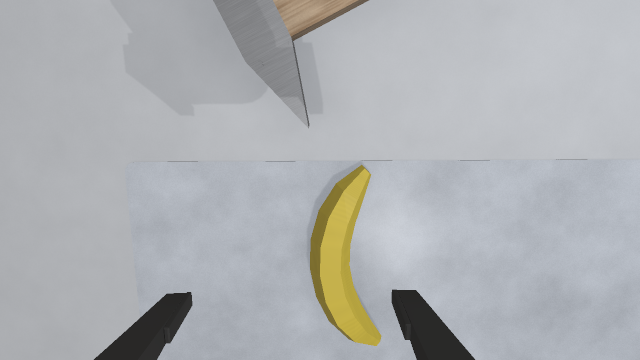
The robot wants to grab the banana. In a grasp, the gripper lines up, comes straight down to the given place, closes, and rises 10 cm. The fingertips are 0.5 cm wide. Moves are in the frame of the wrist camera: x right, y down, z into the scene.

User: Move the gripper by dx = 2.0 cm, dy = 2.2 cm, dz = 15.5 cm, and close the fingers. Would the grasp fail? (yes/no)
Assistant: no

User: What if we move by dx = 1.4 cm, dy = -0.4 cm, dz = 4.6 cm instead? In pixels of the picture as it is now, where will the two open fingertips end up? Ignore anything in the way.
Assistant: [250, 263] and [403, 261]

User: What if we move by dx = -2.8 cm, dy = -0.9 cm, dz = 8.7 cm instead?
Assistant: [189, 238] and [316, 237]

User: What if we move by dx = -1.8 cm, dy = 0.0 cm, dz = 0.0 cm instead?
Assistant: [144, 298] and [343, 295]

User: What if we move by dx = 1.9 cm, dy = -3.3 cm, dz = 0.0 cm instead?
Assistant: [243, 208] and [442, 206]

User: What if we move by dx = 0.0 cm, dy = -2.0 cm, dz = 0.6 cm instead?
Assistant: [197, 241] and [388, 239]

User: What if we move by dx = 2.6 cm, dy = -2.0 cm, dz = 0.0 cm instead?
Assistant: [264, 244] and [462, 241]

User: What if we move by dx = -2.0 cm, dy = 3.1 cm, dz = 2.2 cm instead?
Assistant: [161, 356] and [335, 353]
